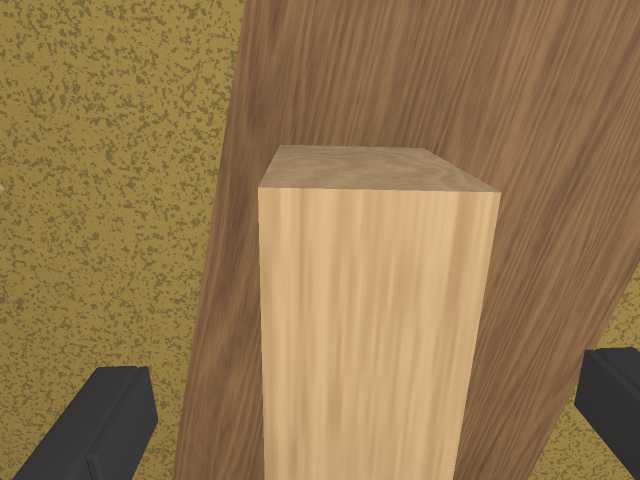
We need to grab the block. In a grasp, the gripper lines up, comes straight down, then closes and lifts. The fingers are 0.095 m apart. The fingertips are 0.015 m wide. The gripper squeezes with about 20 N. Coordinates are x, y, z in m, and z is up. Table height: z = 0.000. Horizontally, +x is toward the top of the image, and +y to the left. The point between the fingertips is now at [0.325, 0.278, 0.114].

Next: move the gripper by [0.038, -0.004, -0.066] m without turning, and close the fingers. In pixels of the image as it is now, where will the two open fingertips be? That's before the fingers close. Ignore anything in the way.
[218, 168] and [499, 159]

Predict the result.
It's held firmly, and lifts cleanly.
